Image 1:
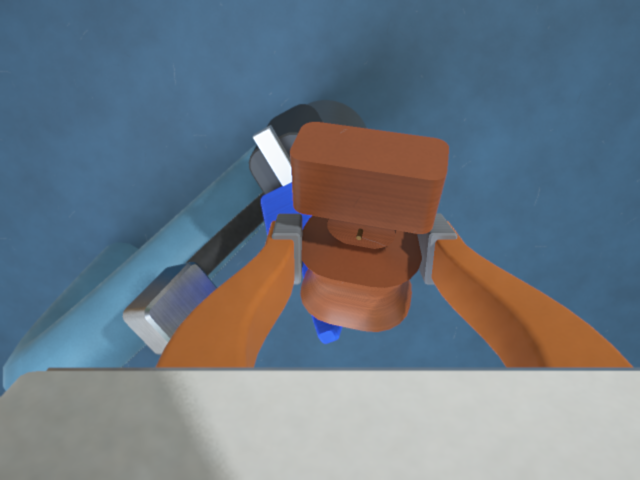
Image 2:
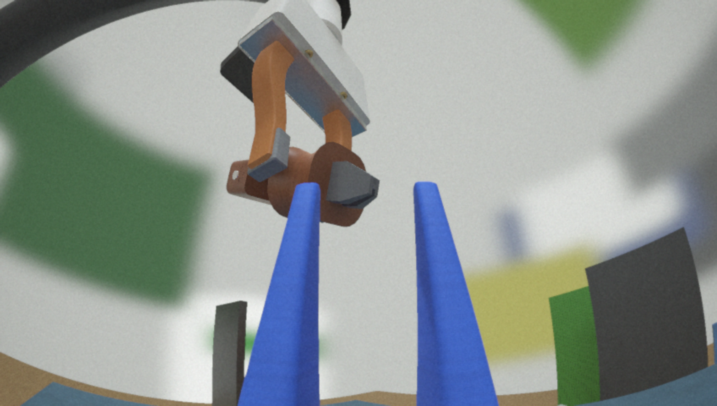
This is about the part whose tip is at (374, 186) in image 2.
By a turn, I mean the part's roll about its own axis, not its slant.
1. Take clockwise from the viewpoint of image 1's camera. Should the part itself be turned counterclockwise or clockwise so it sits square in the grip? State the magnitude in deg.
counterclockwise, 14°
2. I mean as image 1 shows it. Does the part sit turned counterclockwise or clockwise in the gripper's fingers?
clockwise
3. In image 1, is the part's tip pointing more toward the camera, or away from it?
away
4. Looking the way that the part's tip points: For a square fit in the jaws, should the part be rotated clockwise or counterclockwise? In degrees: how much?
counterclockwise, 14°
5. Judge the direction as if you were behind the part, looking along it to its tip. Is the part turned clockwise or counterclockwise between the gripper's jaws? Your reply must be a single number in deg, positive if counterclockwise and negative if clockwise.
-14
